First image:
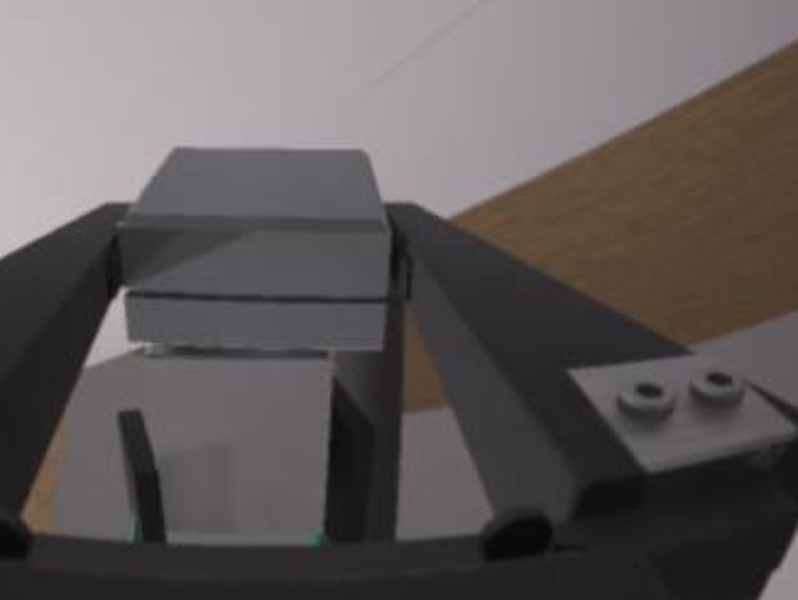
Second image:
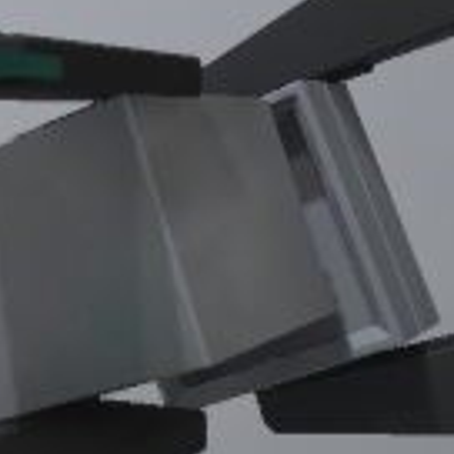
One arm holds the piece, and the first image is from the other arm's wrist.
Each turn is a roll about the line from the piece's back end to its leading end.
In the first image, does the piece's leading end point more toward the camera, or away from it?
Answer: toward
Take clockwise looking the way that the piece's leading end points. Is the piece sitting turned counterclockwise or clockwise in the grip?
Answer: counterclockwise
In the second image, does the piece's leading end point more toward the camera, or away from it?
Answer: away
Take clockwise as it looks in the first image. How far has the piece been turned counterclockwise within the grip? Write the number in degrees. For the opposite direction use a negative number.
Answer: -18
